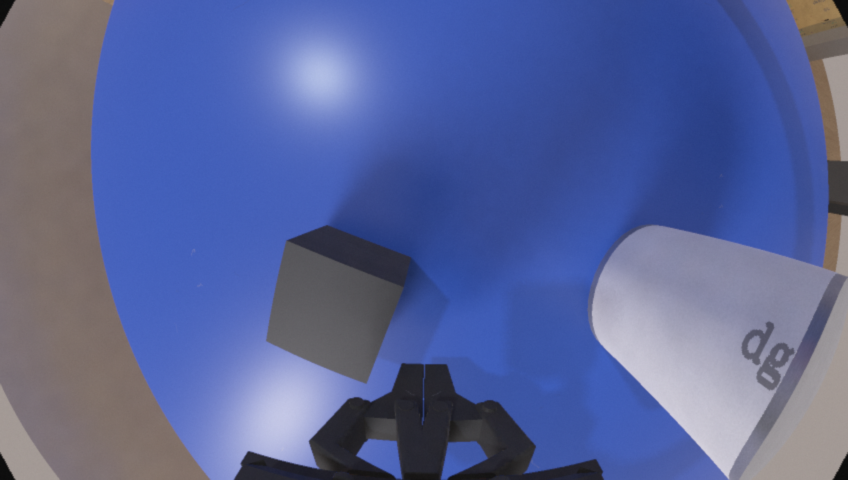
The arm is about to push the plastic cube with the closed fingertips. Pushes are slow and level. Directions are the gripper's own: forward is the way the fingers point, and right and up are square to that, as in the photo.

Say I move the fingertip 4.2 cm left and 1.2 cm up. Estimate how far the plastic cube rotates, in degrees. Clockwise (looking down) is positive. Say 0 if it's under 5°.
52
